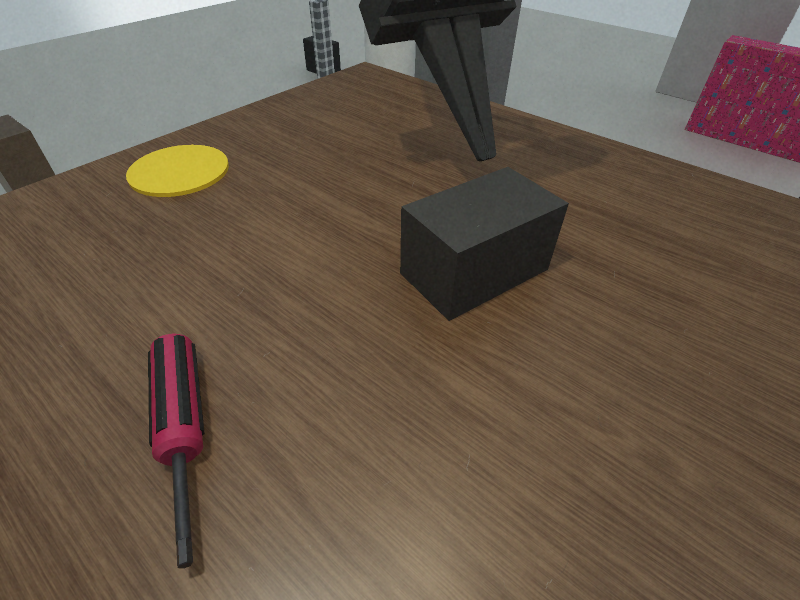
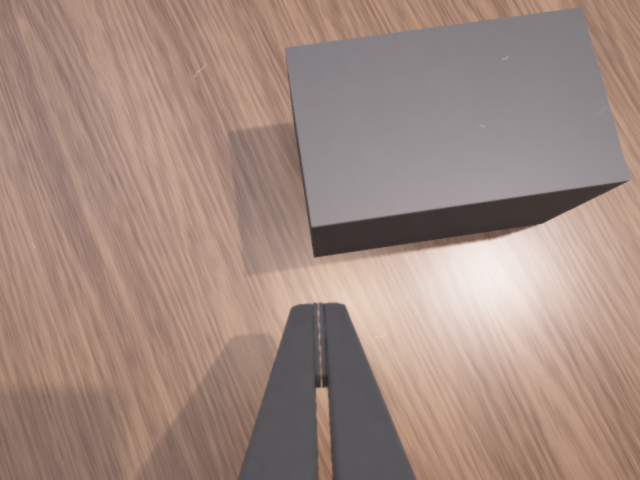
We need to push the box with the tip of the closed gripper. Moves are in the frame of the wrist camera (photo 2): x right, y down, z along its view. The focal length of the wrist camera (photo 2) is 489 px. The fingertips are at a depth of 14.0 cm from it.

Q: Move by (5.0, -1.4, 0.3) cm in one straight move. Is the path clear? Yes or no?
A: Yes
